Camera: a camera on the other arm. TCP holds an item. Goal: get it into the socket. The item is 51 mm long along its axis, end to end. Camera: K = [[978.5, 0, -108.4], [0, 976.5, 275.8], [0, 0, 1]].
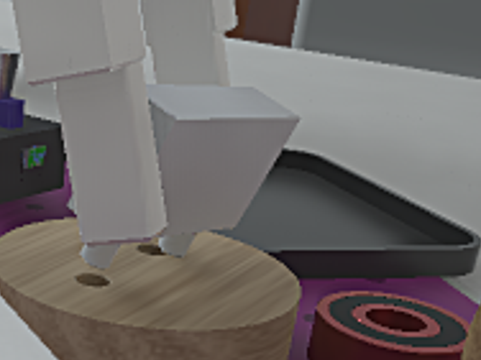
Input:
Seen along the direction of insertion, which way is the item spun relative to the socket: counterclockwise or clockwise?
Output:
It's spun clockwise.
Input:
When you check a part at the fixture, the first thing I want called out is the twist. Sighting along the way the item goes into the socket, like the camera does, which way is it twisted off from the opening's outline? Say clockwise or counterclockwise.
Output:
clockwise
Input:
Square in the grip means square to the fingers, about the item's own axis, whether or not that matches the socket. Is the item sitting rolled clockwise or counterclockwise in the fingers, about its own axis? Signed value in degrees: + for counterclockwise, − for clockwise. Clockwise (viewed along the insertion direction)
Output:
-20
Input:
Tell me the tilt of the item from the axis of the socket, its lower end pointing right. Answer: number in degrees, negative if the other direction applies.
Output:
-19
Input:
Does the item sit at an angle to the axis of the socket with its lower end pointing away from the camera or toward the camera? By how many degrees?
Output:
Away, 7°
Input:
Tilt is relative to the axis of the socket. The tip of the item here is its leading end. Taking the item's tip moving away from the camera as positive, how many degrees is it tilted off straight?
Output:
7°
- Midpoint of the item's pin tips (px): (133, 255)
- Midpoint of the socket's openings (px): (124, 264)
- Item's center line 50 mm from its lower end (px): (216, 105)
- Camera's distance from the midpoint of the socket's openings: 29.9 cm
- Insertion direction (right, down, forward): [-0.03, 0.93, 0.38]
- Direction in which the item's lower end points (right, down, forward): [-0.31, 0.79, 0.53]
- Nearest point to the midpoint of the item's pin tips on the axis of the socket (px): (125, 253)
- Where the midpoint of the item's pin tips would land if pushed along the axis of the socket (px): (132, 266)
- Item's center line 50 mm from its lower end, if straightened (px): (156, 85)
